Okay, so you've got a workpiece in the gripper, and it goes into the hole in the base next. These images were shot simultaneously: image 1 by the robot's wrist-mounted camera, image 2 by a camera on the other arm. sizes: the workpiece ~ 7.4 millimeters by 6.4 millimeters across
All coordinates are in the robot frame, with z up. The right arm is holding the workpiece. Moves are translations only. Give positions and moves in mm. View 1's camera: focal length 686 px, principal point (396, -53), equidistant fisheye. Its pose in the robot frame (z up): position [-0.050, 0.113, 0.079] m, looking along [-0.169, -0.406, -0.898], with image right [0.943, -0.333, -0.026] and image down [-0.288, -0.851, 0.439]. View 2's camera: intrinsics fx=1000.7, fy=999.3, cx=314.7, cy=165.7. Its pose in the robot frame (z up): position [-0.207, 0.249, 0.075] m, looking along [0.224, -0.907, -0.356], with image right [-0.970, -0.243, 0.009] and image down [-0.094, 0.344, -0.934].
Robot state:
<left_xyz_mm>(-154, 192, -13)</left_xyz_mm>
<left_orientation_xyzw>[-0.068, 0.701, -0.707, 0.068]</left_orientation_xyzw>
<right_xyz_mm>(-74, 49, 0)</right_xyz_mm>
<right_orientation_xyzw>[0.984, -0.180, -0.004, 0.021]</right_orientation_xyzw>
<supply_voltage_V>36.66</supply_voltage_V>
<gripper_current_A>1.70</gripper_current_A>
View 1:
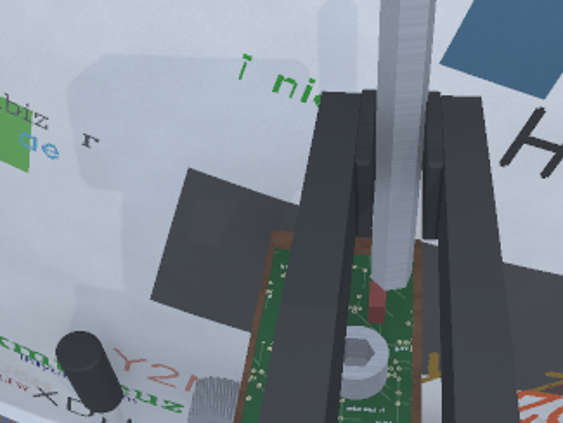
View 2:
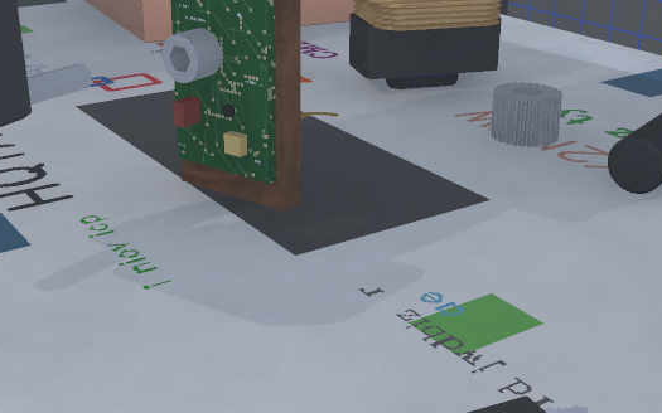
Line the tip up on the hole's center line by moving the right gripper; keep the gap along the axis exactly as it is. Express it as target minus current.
(-6, 2, -1)
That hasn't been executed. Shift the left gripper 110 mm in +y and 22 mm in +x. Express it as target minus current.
(22, 110, 0)
